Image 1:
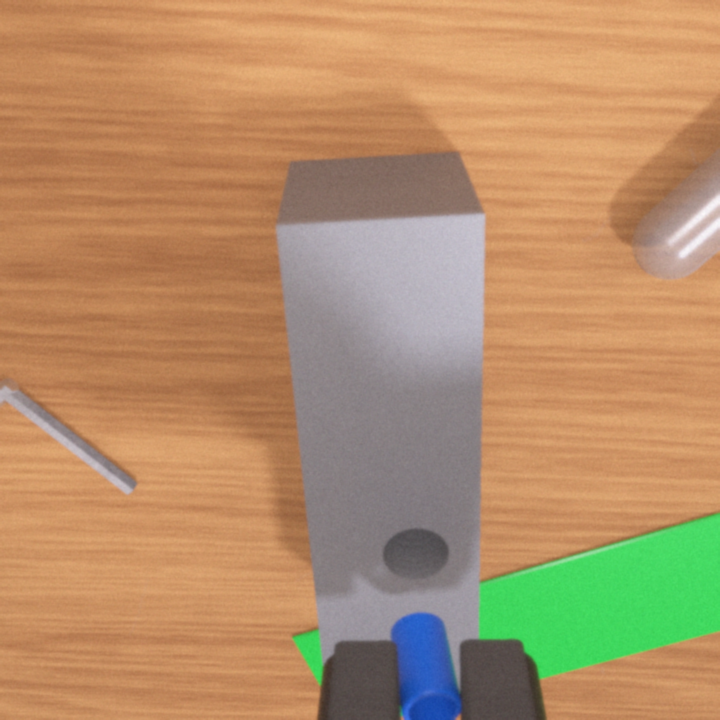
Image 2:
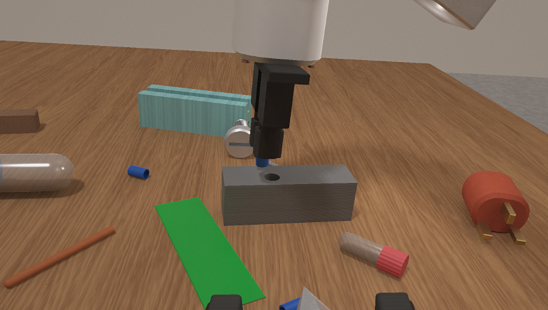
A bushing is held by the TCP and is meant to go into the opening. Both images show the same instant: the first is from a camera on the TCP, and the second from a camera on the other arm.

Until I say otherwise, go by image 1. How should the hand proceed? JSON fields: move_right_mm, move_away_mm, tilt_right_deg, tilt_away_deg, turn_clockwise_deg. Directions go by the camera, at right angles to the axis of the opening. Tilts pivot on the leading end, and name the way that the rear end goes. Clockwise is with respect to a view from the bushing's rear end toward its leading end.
{"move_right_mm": 0.9, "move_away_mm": -7.6, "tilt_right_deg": -4, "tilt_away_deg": -4, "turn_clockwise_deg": 0}
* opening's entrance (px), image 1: (415, 554)
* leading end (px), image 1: (417, 631)
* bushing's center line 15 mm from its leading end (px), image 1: (432, 710)
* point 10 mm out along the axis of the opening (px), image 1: (419, 596)
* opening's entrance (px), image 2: (271, 177)
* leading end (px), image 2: (262, 164)
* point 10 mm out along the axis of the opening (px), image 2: (272, 164)
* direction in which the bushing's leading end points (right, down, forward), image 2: [-0.02, 0.86, 0.50]
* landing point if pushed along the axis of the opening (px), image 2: (261, 176)
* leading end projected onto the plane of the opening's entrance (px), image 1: (413, 587)
